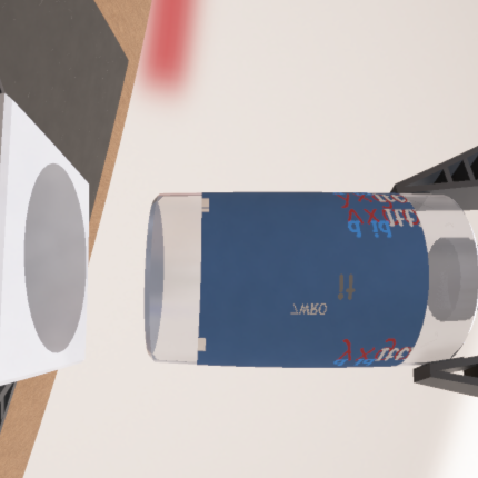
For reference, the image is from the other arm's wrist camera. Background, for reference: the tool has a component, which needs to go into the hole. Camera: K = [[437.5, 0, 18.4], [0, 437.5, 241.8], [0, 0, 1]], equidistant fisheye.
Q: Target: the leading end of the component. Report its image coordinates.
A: [155, 277]

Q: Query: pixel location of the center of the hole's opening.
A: [61, 258]

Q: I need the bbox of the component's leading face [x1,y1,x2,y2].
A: [144, 199, 163, 356]

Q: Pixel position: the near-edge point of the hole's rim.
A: [23, 255]

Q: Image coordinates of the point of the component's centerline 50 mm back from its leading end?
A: [292, 279]

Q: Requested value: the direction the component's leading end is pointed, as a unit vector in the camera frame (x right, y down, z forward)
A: [-0.91, 0.00, 0.42]

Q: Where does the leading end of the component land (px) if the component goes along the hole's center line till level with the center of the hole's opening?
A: [80, 278]

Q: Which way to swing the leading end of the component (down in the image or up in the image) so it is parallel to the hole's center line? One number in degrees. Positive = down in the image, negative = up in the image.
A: 2.0

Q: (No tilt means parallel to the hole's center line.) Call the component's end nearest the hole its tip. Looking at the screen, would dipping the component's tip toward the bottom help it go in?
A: Yes

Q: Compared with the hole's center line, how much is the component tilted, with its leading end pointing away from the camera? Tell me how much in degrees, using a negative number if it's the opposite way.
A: 0.8

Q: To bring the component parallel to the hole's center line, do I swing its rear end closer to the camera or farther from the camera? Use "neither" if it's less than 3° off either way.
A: neither

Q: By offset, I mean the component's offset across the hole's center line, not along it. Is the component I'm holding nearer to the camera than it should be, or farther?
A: It's farther than it should be.

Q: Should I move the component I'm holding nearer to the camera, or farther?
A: I should move it nearer.

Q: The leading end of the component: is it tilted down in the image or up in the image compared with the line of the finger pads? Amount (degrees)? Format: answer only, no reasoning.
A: up, 4.1°
